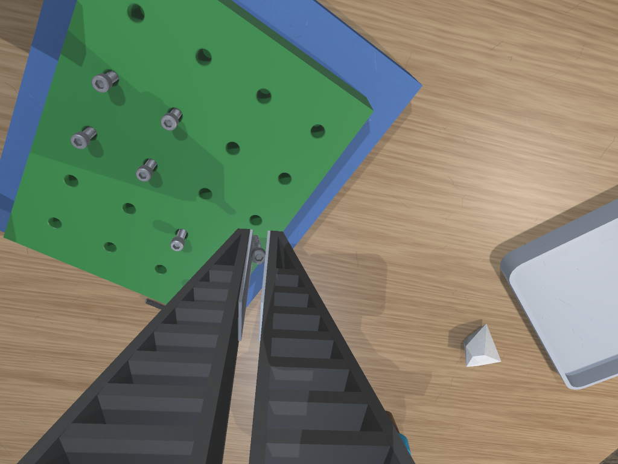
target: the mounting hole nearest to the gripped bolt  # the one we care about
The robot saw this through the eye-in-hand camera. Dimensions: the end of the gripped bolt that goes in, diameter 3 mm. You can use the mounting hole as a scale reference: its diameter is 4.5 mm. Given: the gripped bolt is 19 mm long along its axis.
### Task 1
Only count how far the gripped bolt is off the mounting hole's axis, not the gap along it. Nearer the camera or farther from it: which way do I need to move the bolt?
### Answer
Nearer the camera.
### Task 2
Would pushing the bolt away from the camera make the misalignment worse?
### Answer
Yes
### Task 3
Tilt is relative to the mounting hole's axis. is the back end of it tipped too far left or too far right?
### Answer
right
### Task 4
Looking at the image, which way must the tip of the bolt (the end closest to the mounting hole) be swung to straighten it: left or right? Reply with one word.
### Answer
right
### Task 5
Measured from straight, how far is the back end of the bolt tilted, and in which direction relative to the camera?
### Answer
18°, toward the camera
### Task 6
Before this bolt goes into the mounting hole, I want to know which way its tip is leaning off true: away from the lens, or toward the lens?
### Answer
Away from the lens
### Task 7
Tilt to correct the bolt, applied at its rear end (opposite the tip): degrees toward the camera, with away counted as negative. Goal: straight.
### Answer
-18°
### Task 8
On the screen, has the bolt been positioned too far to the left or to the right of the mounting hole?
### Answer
It has been positioned too far to the right.
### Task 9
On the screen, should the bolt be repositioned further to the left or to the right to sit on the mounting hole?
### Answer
It should be repositioned further to the left.
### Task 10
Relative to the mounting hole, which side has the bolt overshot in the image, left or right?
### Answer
Right
